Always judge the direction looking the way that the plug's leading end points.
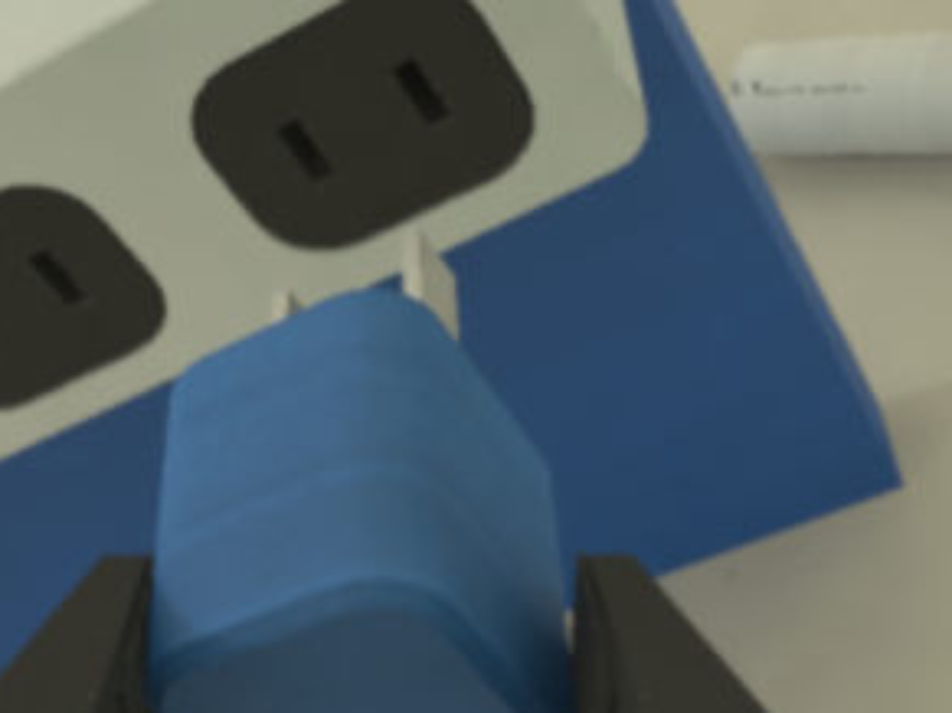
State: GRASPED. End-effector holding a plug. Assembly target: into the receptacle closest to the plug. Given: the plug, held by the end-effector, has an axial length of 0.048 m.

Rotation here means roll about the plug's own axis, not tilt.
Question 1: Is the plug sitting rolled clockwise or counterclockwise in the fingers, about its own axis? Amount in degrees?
counterclockwise, 31 degrees
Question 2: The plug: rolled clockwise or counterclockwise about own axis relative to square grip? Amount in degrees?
counterclockwise, 31 degrees
